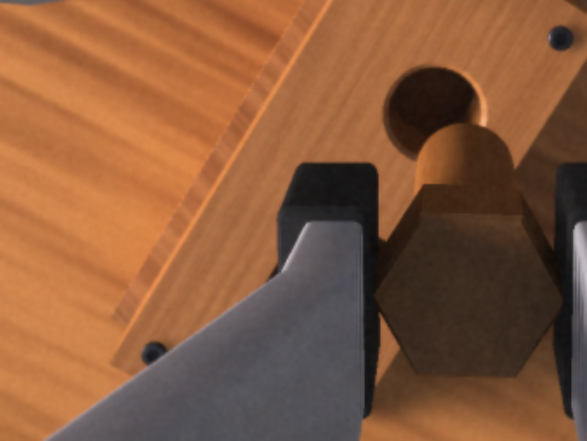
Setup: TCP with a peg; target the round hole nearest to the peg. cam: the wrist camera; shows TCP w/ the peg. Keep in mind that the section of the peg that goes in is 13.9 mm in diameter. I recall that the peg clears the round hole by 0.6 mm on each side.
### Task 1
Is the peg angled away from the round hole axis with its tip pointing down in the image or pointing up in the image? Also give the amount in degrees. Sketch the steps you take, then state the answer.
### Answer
Tip at (465, 170)
30 mm back along its center line: (467, 250)
If it were straight, that would be at (480, 241)
The difference has a component of 9.3 px down in the image
At about 8.13 px/mm, that's 9.3 / 8.13 = 1.1 mm
Its back end leans asin(1.1 / 30) = 2° that way, so its tip points up in the image
Answer: 2° up
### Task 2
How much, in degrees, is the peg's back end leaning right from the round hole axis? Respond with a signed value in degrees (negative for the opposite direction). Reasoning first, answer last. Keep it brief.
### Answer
Tip at (465, 170)
30 mm back along its center line: (467, 250)
If it were straight, that would be at (480, 241)
The difference has a component of 13.1 px left
At about 8.45 px/mm, that's 13.1 / 8.45 = 1.6 mm
Its back end leans asin(1.6 / 30) = 3° that way, so its tip points right
Answer: -3
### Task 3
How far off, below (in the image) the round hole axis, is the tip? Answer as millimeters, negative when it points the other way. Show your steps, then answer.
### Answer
Tip at (465, 170), round hole at (435, 114)
Gap along the axis ≈ 24.1 mm
Pushed straight in, it lands at (456, 128)
Its miss has a component of 14.7 px down in the image
Scale that way ≈ 6.03 px/mm
Offset = 14.7 / 6.03 = 2.4 mm
Answer: +2.4
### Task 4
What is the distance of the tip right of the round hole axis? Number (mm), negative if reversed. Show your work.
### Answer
Tip at (465, 170), round hole at (435, 114)
Gap along the axis ≈ 24.1 mm
Pushed straight in, it lands at (456, 128)
Its miss has a component of 20.9 px right
Scale that way ≈ 6.18 px/mm
Offset = 20.9 / 6.18 = 3.4 mm
Answer: +3.4
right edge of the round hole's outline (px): (482, 113)
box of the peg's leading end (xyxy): [416, 123, 513, 216]
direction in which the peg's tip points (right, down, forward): [0.00, -0.19, 0.98]
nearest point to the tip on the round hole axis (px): (441, 153)
